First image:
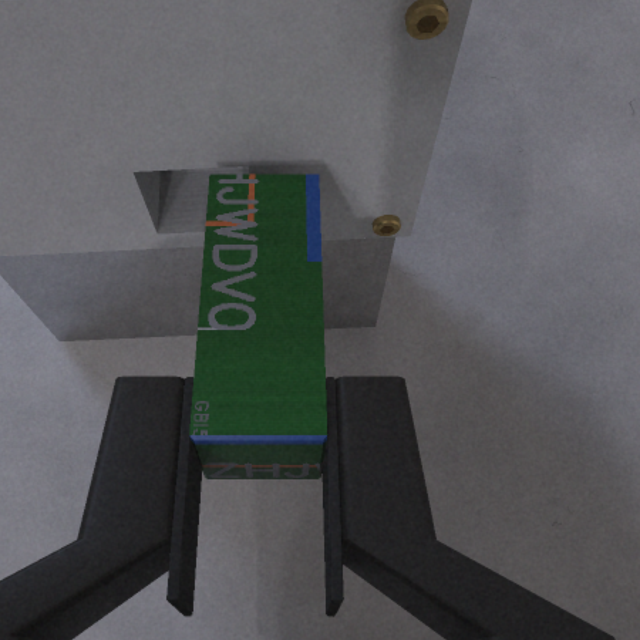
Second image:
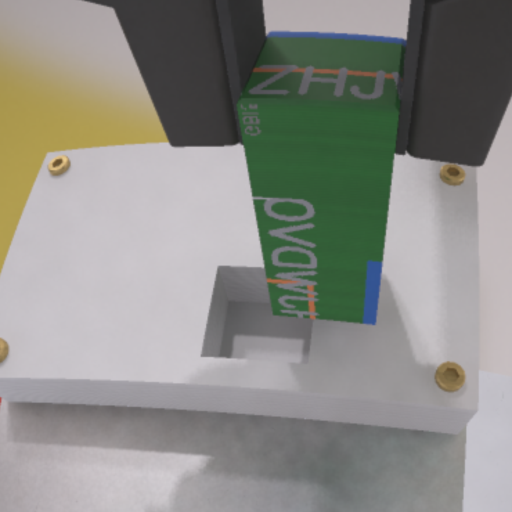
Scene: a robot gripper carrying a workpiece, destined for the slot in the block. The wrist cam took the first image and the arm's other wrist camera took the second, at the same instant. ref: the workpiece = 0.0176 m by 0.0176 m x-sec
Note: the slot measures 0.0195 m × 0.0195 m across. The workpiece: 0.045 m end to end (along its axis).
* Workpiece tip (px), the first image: (265, 207)
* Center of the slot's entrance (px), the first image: (199, 202)
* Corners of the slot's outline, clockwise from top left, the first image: (132, 172), (248, 166), (256, 229), (157, 234)
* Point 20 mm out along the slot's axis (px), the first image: (197, 301)
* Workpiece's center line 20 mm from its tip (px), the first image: (263, 306)
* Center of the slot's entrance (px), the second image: (260, 311)
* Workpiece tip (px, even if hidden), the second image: (330, 281)
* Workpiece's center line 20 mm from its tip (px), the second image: (329, 203)
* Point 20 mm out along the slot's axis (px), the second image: (248, 252)
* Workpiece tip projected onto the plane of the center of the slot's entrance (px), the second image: (330, 294)
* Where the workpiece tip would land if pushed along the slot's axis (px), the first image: (265, 183)
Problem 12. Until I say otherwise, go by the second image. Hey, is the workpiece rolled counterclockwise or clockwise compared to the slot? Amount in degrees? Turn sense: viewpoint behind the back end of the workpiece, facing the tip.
2° clockwise
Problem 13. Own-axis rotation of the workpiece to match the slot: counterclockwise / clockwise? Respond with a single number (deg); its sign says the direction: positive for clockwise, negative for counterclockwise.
-2
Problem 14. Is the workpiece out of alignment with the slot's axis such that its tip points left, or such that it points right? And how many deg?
1° right
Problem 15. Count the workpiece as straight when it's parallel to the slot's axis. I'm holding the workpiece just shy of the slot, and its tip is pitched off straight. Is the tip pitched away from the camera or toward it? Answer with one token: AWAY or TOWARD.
TOWARD
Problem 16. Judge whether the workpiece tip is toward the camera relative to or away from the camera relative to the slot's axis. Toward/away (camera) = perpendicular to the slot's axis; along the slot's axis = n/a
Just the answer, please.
Away
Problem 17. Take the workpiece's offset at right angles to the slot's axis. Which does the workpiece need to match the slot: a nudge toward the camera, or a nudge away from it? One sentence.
It needs a nudge toward the camera.
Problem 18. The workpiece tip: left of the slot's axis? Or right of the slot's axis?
Right
